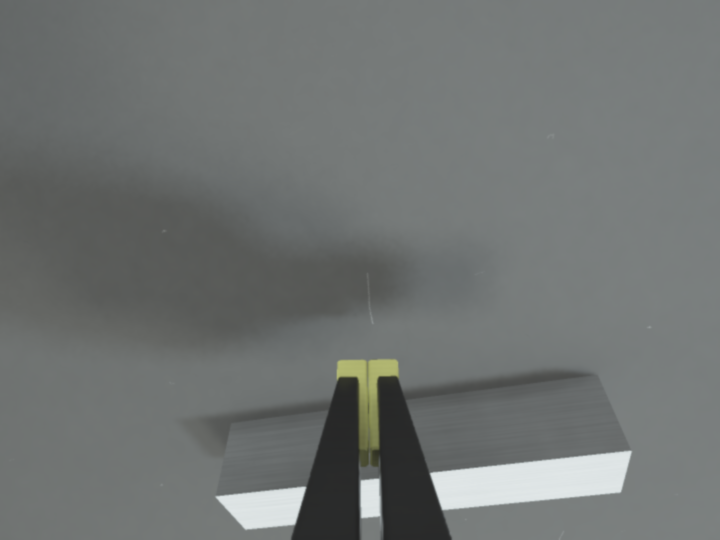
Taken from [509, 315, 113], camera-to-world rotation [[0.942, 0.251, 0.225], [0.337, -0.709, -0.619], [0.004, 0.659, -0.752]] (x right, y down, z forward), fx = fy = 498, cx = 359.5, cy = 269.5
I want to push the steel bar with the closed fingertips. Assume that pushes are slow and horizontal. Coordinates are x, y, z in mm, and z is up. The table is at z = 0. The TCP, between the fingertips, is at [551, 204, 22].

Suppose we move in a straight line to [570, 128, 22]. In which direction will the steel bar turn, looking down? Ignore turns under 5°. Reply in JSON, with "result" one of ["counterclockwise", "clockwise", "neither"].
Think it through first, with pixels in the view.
The push goes from [367, 369] to [345, 492].
In the view, it goes mostly down.
The center of mass is at [413, 455]. Projected to the push's height, it's at [415, 473].
The push's line passes left of the center of mass.
Pushing down, left of the center of mass, turns it counterclockwise.
Answer: {"result": "counterclockwise"}
